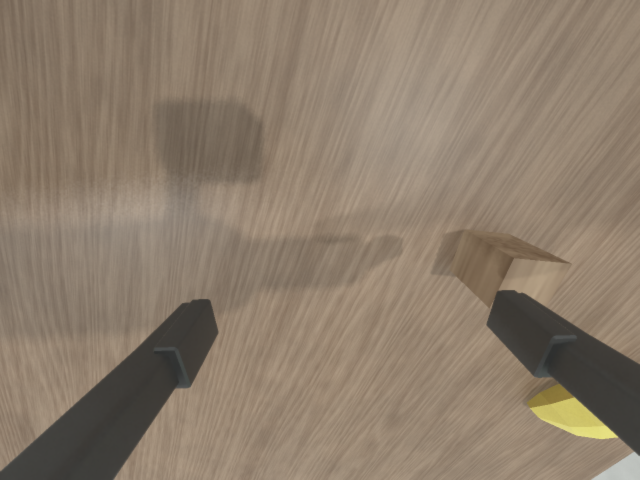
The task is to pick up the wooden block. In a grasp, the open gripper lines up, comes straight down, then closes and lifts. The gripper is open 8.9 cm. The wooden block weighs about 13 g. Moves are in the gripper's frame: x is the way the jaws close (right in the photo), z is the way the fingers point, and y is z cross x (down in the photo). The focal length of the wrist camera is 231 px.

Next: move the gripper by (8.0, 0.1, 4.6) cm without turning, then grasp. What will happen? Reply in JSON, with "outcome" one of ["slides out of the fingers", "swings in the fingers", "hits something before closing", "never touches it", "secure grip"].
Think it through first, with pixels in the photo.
Open fingertips: (409, 250) and (583, 245)
Their height above the table: 1.1 cm
Way in: clear.
The fingers overlap it by 2.3 cm from their tips.
Width at the pads: 2.6 cm
Once gripped, the pads press on it head-on.
Weight: about 13 g
Center of mass: (500, 267), 0.9 cm horizontally from the middle of where it's gripped
The pads can hold that.
Answer: {"outcome": "secure grip"}

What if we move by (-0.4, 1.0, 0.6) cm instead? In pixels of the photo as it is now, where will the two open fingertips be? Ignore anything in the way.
(217, 326) and (461, 318)

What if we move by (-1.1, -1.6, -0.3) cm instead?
(159, 281) and (473, 272)
